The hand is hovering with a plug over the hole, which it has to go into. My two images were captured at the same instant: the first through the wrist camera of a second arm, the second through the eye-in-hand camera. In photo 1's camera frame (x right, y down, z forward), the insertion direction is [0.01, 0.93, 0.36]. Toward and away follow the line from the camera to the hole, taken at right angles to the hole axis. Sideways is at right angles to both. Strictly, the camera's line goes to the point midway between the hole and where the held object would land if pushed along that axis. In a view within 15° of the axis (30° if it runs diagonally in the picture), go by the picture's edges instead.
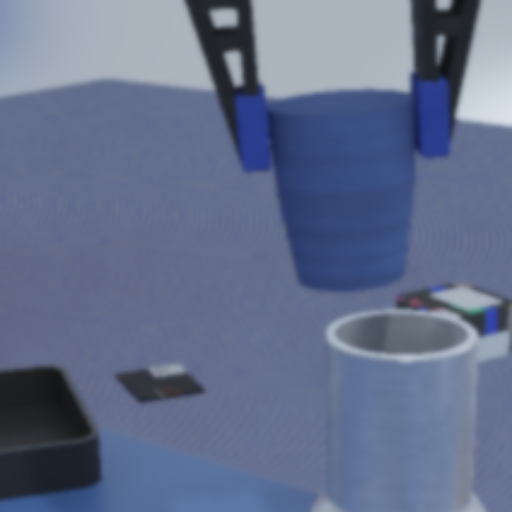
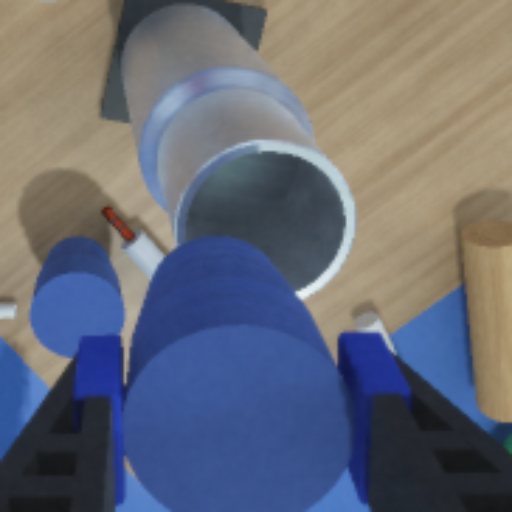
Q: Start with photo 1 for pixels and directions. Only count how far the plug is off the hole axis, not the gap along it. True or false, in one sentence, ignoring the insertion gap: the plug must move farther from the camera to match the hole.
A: True, it must move farther from the camera.
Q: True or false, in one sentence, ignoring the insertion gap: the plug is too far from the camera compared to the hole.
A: False, it is not too far from the camera.
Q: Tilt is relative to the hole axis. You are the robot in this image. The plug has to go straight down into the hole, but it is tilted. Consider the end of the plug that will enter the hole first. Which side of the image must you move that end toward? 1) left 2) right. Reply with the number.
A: 1
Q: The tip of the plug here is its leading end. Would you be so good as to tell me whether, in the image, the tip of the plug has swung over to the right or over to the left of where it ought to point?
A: It has swung 4° over to the right.
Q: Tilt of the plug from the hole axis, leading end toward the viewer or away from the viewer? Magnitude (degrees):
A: 0 degrees
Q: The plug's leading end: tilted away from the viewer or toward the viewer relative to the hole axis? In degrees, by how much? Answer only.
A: 0 degrees
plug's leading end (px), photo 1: (351, 276)
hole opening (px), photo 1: (401, 333)
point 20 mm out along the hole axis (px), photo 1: (402, 239)
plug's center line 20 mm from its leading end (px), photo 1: (345, 177)
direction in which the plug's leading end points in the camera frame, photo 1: [0.07, 0.93, 0.35]
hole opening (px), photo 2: (265, 227)
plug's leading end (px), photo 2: (215, 298)
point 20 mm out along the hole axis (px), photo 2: (291, 278)
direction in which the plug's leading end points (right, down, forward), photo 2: [0.04, -0.24, 0.97]
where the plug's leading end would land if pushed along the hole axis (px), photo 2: (203, 260)
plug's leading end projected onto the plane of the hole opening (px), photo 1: (351, 343)
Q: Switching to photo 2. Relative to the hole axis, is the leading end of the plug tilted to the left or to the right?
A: right
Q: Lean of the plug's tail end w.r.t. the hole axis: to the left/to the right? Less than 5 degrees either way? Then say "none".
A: none
